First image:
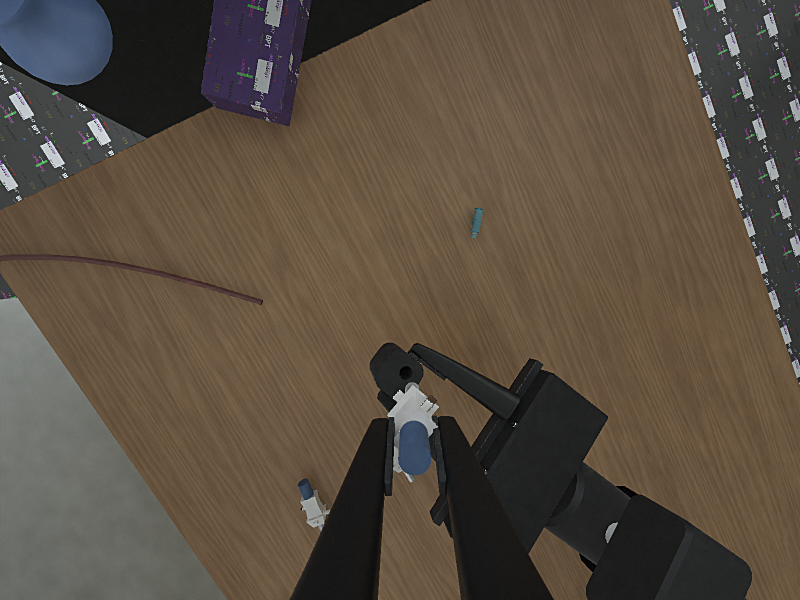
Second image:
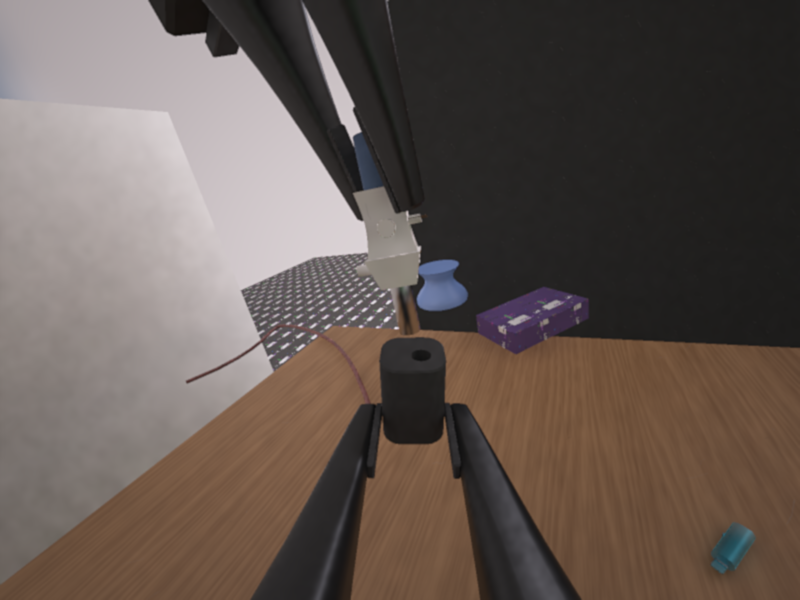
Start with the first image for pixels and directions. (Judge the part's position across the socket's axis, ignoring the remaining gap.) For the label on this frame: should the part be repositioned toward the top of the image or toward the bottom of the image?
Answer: Top
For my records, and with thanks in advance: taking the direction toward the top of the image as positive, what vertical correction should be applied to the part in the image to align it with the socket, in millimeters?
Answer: +5.5 mm
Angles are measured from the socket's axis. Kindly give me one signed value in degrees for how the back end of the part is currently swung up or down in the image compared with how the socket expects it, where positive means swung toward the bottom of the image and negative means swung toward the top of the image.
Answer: +3°
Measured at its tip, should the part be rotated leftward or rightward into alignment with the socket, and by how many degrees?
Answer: Leftward, 12°
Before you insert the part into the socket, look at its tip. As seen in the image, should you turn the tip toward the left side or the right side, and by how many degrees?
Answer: The left side, 12 degrees
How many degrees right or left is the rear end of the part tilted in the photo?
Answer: 12° left.
